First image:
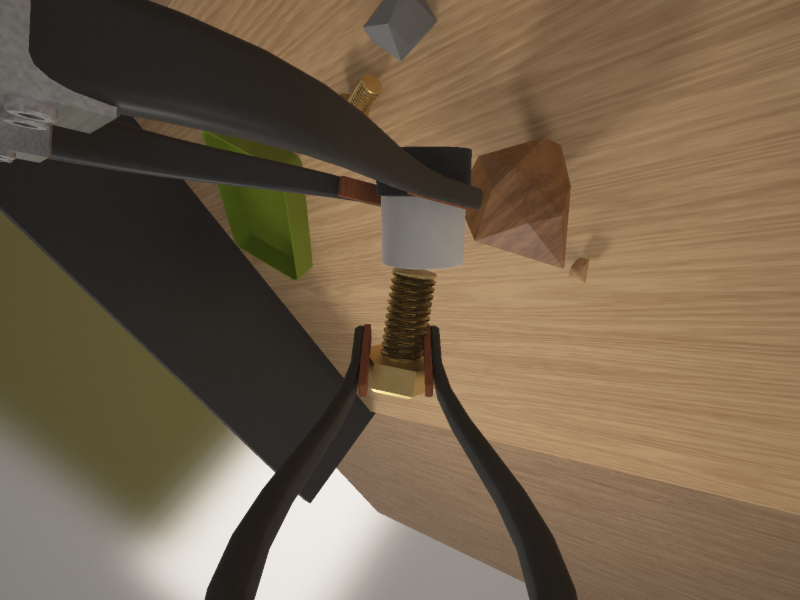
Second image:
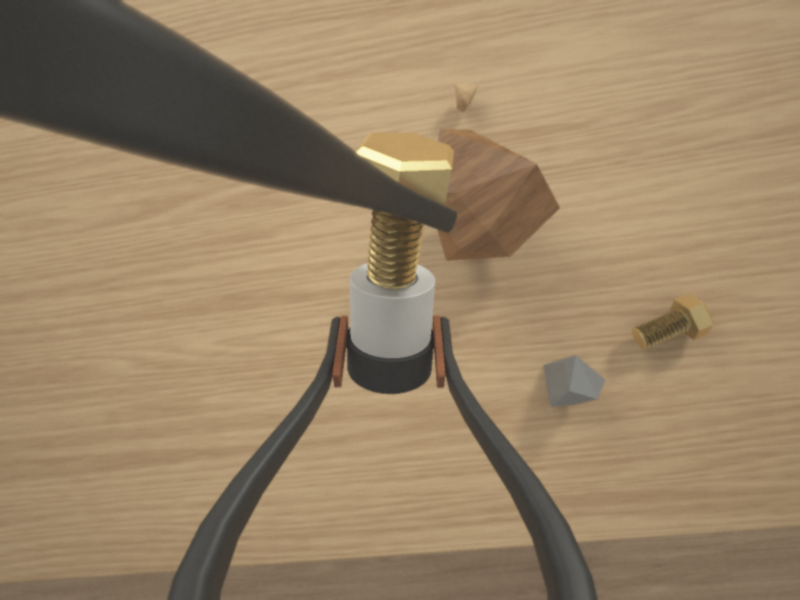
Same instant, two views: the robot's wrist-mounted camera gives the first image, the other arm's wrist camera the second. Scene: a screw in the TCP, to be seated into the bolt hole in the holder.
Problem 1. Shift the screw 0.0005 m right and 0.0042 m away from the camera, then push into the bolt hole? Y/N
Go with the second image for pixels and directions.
No. Tilt the screw's tail end 5° left and 8° away from the camera, pivoting on its tip. Then make that move, and push it straight in.
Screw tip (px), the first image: (414, 271)
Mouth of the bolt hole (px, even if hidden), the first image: (422, 262)
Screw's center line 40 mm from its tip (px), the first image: (397, 379)
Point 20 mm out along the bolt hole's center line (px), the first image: (422, 317)
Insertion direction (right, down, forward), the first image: [0.00, -0.97, -0.26]
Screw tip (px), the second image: (391, 275)
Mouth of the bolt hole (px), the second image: (392, 277)
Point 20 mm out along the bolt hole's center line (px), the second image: (394, 219)
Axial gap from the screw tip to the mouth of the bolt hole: 0.0025 m
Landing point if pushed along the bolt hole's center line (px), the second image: (390, 282)
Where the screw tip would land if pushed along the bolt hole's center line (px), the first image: (415, 263)
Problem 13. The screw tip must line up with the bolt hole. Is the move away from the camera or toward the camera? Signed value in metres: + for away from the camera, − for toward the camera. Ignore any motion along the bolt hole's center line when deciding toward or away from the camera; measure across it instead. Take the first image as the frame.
0.0034
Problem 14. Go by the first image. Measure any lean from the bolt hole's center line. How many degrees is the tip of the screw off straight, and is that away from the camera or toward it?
2°, away from the camera
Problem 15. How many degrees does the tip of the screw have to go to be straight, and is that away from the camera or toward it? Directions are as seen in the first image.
2°, toward the camera
